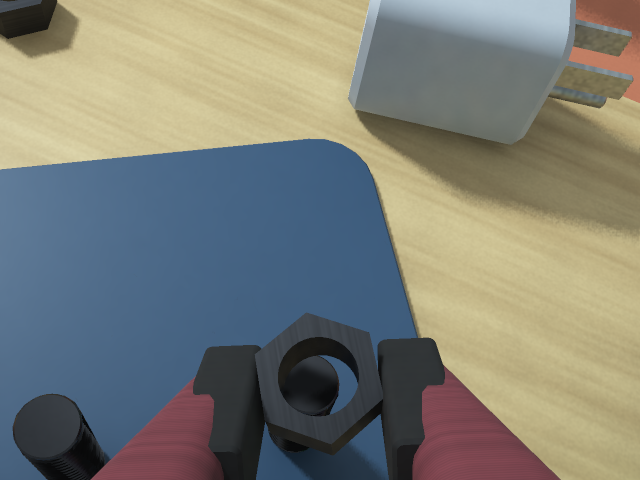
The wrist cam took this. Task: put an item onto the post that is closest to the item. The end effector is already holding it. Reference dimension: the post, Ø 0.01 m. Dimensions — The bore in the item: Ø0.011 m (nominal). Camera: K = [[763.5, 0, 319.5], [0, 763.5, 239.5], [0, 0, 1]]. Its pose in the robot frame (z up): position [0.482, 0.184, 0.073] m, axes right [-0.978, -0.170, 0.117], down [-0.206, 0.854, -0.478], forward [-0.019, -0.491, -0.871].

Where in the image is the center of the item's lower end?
(320, 391)
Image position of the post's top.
(308, 382)
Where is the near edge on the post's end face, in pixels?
(298, 411)
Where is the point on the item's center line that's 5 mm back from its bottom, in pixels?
(319, 382)
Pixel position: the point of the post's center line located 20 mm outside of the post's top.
(324, 334)
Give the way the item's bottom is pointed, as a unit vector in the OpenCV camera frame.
[0.04, 0.43, 0.90]
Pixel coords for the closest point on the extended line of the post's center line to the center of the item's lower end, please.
(313, 368)
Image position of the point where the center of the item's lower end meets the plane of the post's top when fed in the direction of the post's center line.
(315, 404)
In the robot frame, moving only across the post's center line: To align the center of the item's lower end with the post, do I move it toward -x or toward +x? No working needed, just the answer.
+x
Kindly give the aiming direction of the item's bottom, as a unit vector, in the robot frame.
[-0.15, -0.08, -0.99]
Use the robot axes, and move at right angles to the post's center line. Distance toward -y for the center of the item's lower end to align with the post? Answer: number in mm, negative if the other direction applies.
3.2
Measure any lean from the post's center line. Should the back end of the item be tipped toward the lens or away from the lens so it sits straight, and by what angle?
Away from the lens, 6°
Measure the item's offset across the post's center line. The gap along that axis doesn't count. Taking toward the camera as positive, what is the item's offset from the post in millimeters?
2.9 mm
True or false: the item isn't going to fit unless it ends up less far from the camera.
False
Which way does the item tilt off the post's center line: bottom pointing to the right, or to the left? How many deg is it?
right, 8°
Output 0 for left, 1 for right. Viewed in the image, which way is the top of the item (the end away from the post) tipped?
0
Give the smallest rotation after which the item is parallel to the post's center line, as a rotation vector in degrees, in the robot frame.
[5, -9, 0]
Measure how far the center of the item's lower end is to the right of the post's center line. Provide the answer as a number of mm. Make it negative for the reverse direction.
2.2
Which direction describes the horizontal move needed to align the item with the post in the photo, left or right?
Left
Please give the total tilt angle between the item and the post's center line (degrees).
10°
